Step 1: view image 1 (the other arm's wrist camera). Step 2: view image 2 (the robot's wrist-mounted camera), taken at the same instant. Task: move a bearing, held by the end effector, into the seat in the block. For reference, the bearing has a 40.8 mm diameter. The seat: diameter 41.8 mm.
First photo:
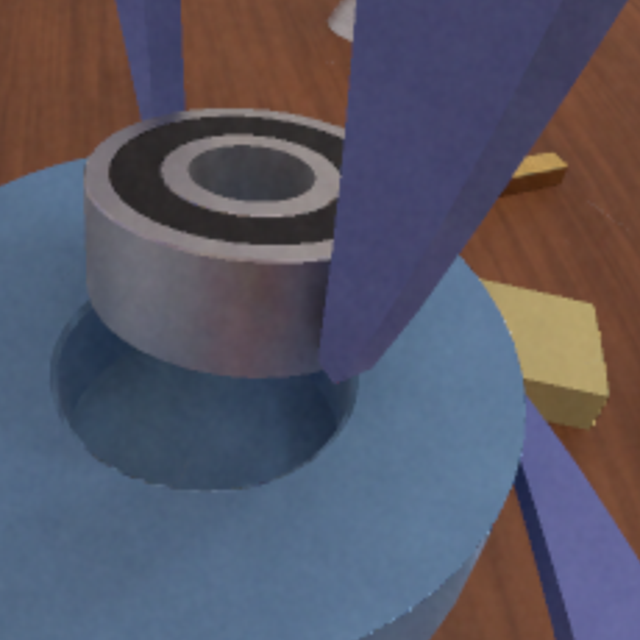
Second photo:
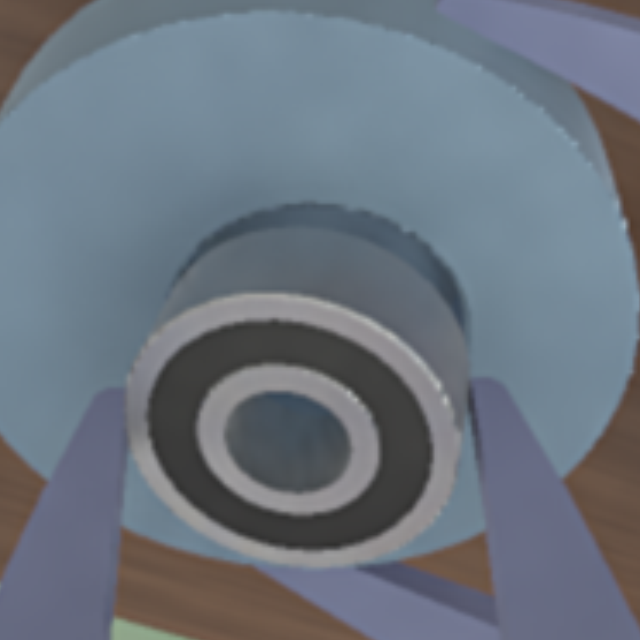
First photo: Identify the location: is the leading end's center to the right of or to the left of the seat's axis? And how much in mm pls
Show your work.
Leading end at (243, 279), seat at (204, 364)
Gap along the axis ≈ 13.9 mm
Pushed straight in, it lands at (239, 351)
Its miss has a component of 34.7 px to the right
Scale that way ≈ 7.1 px/mm
Offset = 34.7 / 7.1 = 4.9 mm
Answer: 4.9 mm right
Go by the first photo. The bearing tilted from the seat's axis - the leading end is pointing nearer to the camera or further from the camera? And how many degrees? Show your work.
If it were straight, the bearing would be seen about 48° from end-on
It's seen about 57° from end-on
Its rear end leans 57 - 48 = 9° further from the camera, so its leading end points nearer to the camera
Answer: 9° nearer
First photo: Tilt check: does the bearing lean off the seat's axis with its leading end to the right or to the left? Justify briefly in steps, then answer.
Leading end at (243, 279)
10 mm back along its center line: (248, 212)
If it were straight, that would be at (246, 219)
The difference has a component of 2.4 px to the right
At about 8.07 px/mm, that's 2.4 / 8.07 = 0.3 mm
Its rear end leans asin(0.3 / 10) = 2° that way, so its leading end points to the left
Answer: Left
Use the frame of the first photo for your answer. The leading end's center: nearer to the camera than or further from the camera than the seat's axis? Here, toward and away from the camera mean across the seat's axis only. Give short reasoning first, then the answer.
The first photo: leading end at (243, 279), seat at (204, 364)
The second photo: leading end at (311, 367), seat at (317, 333)
Let g be the gap along the axis, d the offset away from the first photo's camera, and s the offset to the right in the first photo
s ≈ 4.9 mm
In the first photo it looks 11.3 mm out along the axis: 0.68 g + 0.74 d - 0.02 s = 11.3
In the second photo it looks 4.5 mm out along the axis: 0.63 g - 0.33 d - 0.7 s = 4.5
Solving: g = 13.9 mm, d = 2.6 mm
Answer: Further
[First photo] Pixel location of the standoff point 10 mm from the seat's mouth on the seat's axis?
(205, 313)
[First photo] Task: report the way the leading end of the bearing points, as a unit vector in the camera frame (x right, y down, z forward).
[-0.02, 0.70, 0.71]
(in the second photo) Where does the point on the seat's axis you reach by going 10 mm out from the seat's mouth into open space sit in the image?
(313, 380)
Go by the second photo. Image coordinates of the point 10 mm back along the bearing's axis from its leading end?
(296, 414)
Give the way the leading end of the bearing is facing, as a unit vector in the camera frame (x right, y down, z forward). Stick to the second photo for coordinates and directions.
[0.21, -0.66, 0.72]
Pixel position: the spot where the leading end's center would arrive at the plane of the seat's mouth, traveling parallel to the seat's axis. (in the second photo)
(317, 301)
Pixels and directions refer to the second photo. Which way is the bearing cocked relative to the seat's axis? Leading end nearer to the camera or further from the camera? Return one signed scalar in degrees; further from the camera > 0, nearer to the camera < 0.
5
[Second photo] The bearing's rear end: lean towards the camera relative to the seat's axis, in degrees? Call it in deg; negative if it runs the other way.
5
